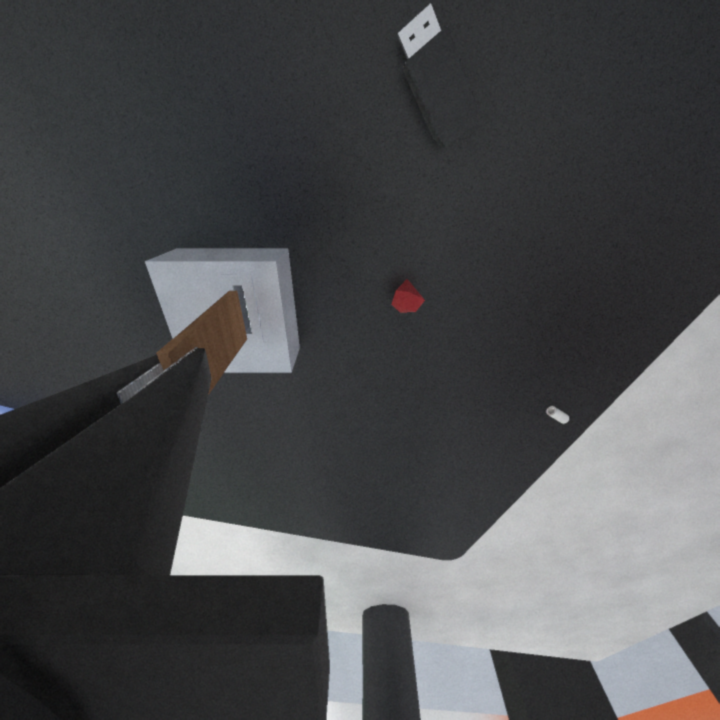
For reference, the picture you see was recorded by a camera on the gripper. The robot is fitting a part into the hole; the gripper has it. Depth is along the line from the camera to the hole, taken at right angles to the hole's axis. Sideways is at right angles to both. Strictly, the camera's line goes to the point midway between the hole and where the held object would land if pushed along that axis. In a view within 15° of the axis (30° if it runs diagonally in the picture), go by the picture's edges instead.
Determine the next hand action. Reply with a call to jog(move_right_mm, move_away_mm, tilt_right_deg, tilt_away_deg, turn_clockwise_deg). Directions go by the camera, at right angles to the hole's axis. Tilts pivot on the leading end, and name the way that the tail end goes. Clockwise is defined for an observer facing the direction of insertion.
jog(0.1, 0.3, 1, 0, 0)
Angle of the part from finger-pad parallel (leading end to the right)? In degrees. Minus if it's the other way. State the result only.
0.4
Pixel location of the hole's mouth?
[242, 311]
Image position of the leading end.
[239, 315]
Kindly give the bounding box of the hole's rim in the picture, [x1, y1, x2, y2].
[233, 285, 251, 334]
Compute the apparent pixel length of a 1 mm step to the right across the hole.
2.1
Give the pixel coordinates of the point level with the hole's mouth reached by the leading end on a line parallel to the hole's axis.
[243, 310]
